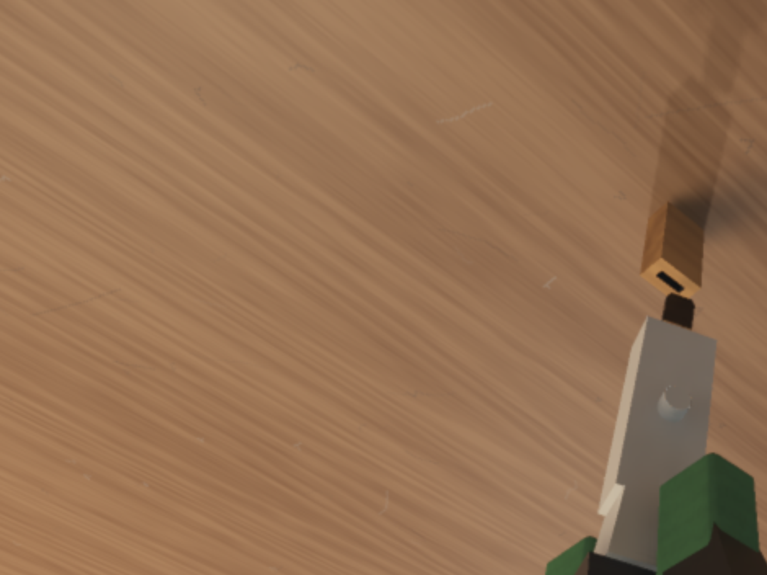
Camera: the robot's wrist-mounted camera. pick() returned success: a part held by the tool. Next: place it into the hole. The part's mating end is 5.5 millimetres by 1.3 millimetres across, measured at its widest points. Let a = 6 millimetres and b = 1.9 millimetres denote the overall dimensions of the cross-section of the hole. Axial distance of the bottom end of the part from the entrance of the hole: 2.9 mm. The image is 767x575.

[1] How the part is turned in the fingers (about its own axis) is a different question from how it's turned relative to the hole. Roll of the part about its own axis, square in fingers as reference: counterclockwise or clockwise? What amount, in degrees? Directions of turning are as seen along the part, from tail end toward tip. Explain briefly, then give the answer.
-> Across its tip, its midline runs from (670, 293) to (691, 301)
Square in the fingers, that would run from (672, 291) to (689, 303)
So it's rolled about 22° counterclockwise
Answer: counterclockwise, 22°
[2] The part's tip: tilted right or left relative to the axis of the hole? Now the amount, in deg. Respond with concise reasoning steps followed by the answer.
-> Tip at (680, 297)
50 mm back along its center line: (643, 543)
If it were straight, that would be at (660, 535)
The difference has a component of 16.6 px left
At about 7.33 px/mm, that's 16.6 / 7.33 = 2.3 mm
Its tail end leans asin(2.3 / 50) = 3° that way, so its tip points right
Answer: right, 3°
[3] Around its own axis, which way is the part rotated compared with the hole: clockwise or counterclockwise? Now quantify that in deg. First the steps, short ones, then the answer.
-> Across its tip, its midline runs from (670, 293) to (691, 301)
Matched to the hole, that would run from (672, 291) to (689, 303)
So it's rolled about 22° counterclockwise
Answer: counterclockwise, 22°
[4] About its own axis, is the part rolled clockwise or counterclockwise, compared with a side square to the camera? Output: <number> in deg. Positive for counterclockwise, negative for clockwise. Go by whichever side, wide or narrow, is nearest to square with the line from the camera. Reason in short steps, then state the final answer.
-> Across its tip, its midline runs from (670, 293) to (691, 301)
Square to the camera, that would run from (669, 295) to (692, 299)
So it's rolled about 15° clockwise
Answer: -15
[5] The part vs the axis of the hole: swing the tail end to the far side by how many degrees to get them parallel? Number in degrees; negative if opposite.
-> -3
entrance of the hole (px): (670, 281)
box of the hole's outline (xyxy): [655, 270, 684, 292]
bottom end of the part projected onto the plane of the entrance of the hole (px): (681, 287)
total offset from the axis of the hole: 2.4 mm
